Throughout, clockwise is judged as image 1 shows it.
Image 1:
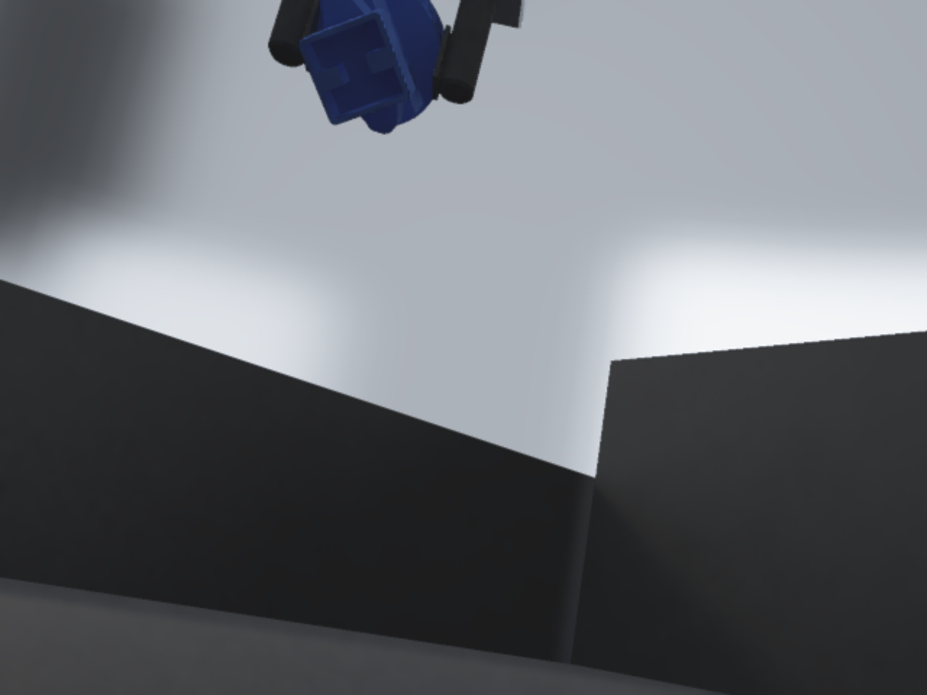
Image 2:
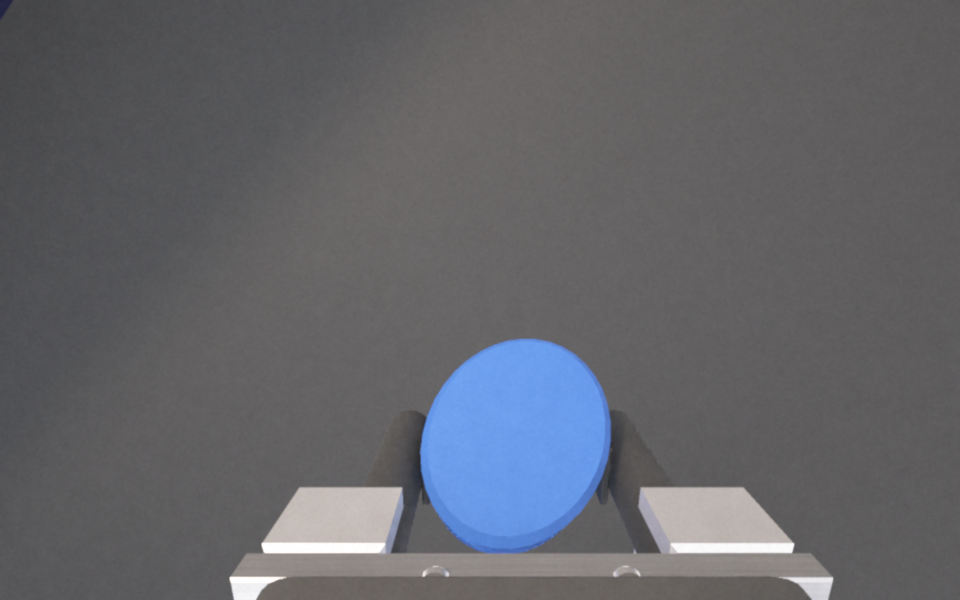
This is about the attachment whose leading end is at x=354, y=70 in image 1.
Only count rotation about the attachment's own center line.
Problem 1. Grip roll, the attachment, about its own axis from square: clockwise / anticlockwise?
Anticlockwise

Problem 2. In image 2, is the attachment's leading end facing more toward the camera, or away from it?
Away

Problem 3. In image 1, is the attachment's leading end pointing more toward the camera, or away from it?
Toward
